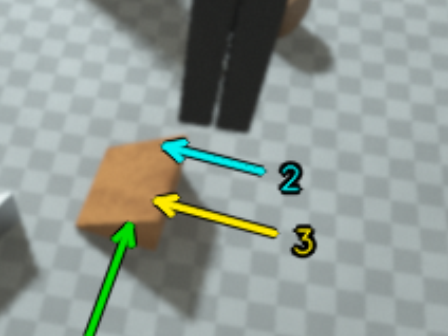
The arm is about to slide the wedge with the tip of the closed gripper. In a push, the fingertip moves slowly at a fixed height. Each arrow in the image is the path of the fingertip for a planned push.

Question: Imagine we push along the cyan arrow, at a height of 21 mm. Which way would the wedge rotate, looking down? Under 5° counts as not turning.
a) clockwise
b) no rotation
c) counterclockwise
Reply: c
